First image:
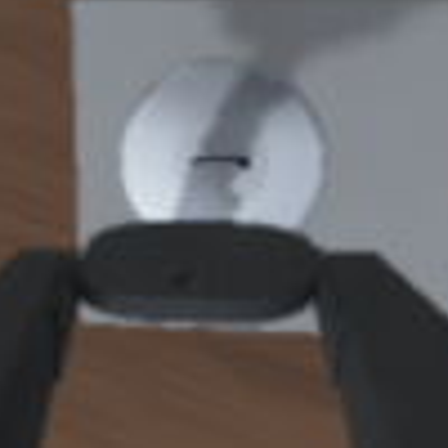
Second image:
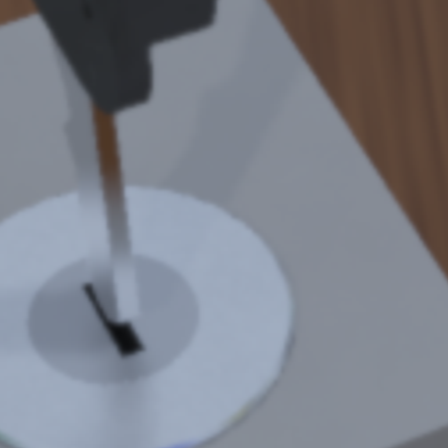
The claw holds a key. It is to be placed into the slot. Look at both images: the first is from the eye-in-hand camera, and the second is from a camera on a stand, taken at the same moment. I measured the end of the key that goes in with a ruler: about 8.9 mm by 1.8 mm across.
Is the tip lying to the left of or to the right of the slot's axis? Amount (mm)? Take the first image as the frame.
0 mm
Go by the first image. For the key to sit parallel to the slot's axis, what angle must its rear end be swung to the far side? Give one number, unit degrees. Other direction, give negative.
0
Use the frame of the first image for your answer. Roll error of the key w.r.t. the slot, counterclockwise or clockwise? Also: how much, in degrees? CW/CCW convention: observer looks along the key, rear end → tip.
0°
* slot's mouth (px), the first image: (220, 163)
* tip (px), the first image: (219, 166)
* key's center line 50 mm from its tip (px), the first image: (193, 282)
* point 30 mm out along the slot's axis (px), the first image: (205, 223)
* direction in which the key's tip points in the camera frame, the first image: [0.17, -0.32, 0.93]
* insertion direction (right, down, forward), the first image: [0.18, -0.32, 0.93]
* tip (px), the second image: (112, 306)
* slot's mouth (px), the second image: (113, 317)
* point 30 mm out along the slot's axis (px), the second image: (80, 71)
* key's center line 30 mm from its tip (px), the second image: (79, 57)
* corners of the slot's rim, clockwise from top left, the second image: (81, 285), (104, 277), (145, 350), (122, 358)
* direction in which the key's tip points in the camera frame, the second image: [-0.02, 0.62, 0.78]
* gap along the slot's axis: 1 mm
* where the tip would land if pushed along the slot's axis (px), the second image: (114, 317)
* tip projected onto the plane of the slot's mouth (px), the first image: (220, 163)
